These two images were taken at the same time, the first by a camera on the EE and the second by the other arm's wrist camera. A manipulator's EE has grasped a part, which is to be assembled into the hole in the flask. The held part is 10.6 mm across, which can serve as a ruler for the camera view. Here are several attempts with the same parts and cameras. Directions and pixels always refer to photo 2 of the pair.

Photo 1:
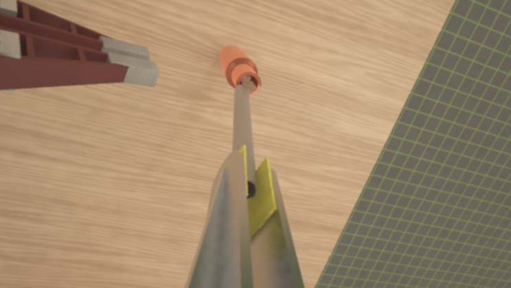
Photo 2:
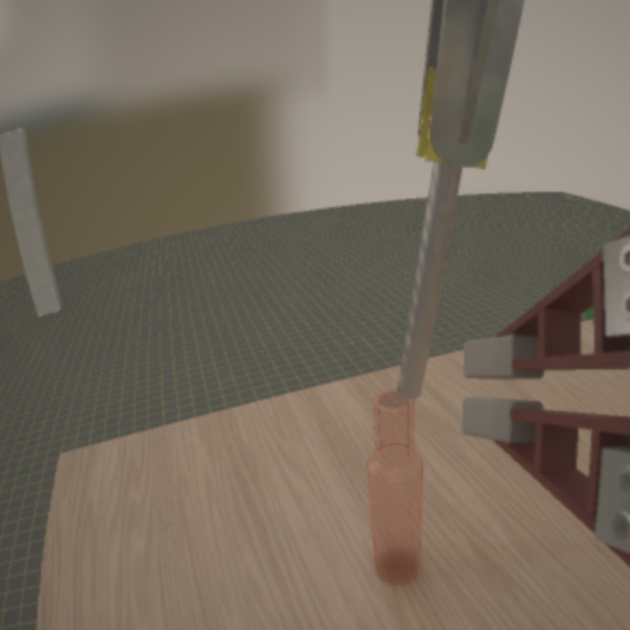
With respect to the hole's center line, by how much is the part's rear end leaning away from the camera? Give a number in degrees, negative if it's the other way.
-1.5

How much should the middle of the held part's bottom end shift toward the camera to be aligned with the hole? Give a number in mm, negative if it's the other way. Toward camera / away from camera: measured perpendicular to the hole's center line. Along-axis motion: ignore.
-2

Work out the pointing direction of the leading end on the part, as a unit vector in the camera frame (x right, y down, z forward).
[-0.12, 0.82, 0.55]

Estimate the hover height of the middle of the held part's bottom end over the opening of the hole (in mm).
5 mm

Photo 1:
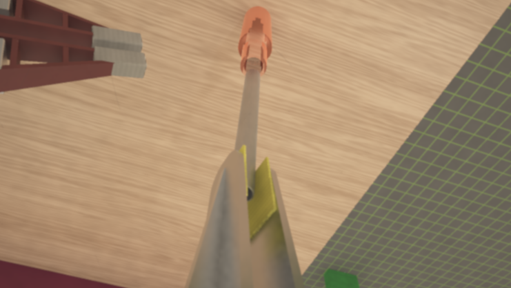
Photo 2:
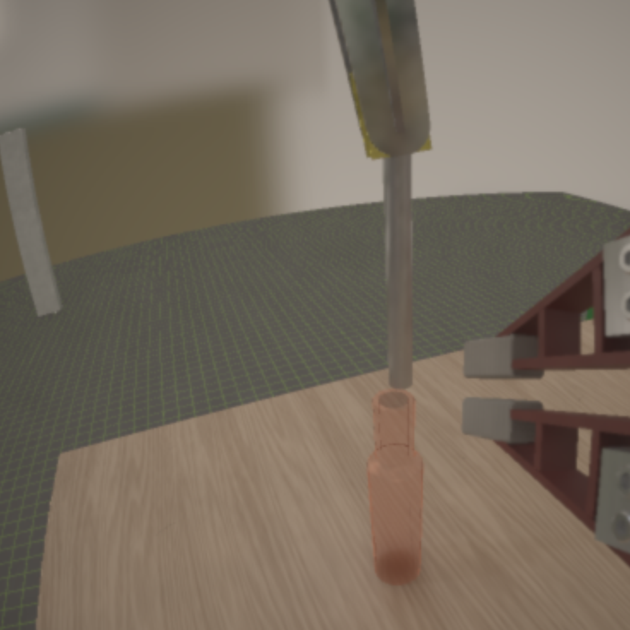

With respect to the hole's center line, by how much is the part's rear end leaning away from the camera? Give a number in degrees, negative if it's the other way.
-0.3

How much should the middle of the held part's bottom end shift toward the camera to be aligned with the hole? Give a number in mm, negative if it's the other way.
3

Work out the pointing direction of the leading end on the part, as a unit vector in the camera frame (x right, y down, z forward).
[0.02, 0.84, 0.54]

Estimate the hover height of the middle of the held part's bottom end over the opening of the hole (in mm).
7 mm

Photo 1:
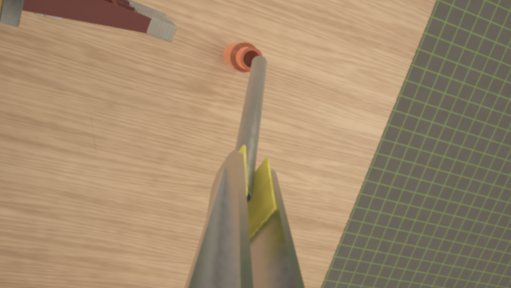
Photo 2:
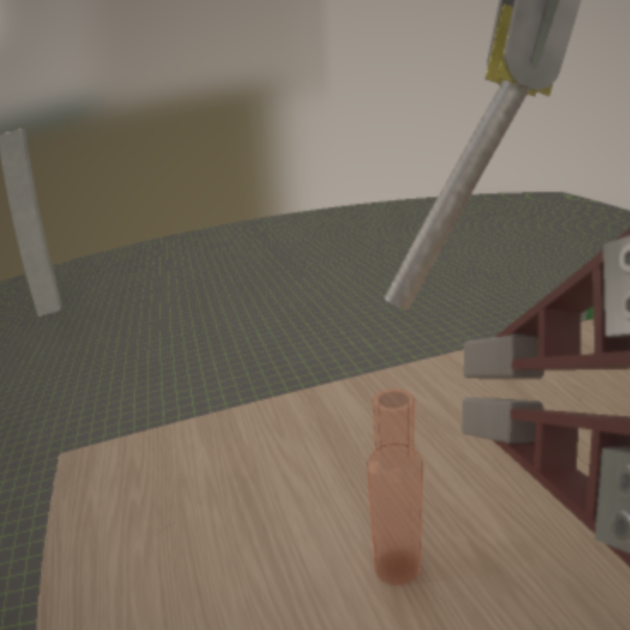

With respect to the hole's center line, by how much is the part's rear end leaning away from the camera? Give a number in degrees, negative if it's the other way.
6.6

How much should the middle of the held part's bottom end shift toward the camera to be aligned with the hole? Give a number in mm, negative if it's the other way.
-1

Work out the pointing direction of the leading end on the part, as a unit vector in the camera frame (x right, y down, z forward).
[-0.45, 0.80, 0.39]

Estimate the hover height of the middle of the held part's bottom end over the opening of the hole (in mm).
46 mm

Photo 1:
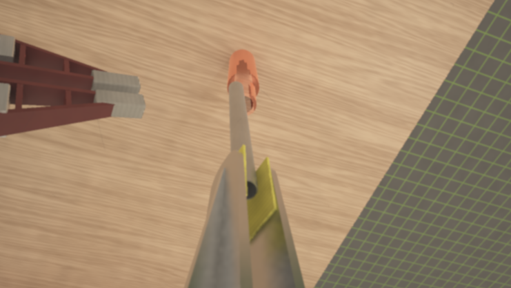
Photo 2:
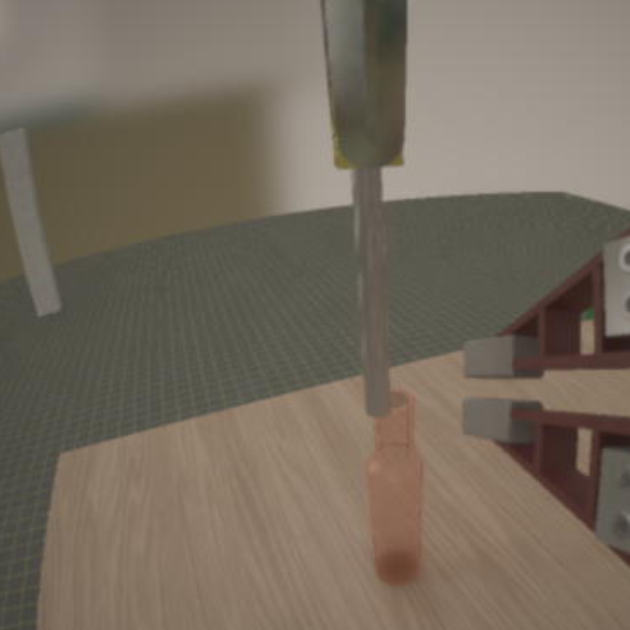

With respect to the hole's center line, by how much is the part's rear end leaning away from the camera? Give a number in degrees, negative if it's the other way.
2.5

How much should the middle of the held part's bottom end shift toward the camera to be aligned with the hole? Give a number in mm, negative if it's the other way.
-14

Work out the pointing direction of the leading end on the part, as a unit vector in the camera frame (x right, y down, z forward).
[0.04, 0.87, 0.50]

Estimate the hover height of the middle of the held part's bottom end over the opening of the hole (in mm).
3 mm

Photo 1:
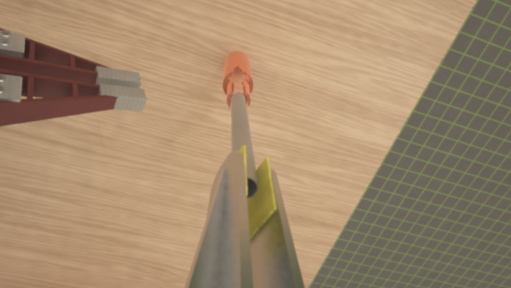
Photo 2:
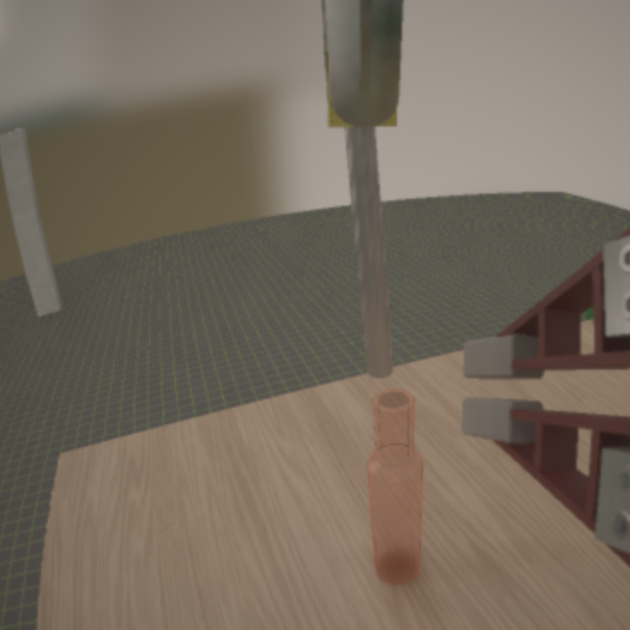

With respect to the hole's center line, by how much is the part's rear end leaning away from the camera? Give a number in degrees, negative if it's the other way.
-1.0

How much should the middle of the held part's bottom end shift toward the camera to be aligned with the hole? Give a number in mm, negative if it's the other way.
-5

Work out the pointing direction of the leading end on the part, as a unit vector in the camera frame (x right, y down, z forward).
[0.07, 0.83, 0.55]

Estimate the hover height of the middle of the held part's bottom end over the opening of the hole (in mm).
17 mm

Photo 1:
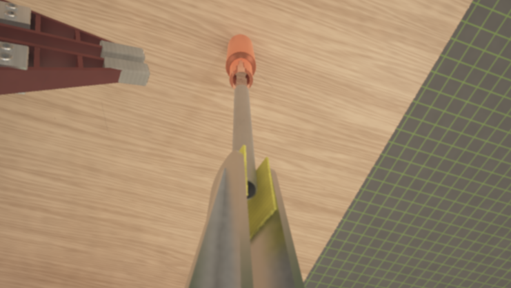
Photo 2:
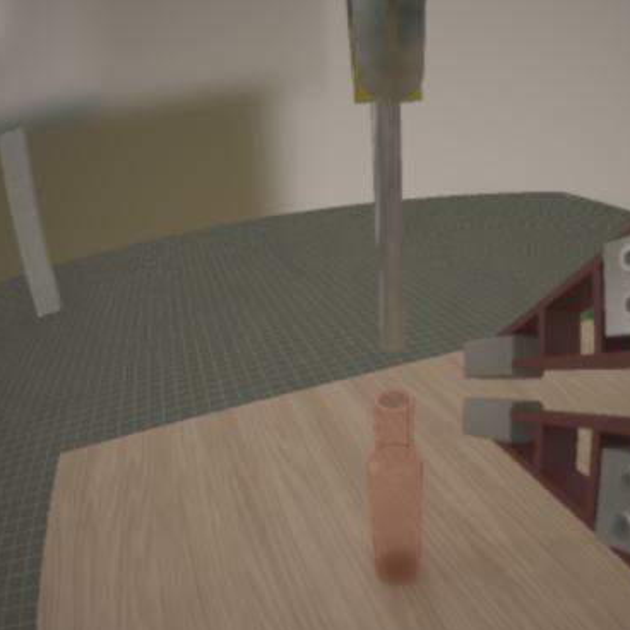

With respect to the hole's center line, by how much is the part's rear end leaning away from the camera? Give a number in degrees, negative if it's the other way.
0.0

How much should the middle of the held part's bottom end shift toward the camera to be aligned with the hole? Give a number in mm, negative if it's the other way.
0

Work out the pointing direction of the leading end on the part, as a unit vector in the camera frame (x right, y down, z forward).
[0.03, 0.85, 0.53]

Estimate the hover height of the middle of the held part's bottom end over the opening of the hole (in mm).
26 mm
